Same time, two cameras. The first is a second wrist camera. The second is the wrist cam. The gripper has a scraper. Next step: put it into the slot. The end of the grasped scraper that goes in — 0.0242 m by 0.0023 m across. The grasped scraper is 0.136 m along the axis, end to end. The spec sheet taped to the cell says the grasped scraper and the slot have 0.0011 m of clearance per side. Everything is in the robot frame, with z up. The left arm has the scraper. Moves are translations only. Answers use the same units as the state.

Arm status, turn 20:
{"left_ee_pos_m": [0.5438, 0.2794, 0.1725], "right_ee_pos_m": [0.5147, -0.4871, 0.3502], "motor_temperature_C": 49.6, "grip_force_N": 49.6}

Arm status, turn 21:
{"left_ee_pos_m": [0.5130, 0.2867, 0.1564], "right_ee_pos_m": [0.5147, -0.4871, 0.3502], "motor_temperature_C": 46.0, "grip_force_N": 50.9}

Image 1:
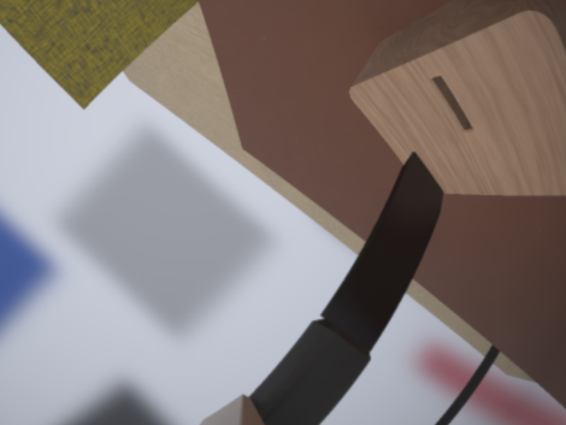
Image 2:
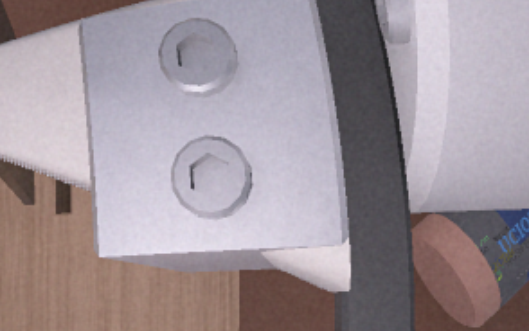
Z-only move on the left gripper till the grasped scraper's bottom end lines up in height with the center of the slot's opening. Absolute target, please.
[0.5130, 0.2867, 0.1282]
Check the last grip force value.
50.9 N
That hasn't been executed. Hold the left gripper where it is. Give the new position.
[0.5130, 0.2867, 0.1564]
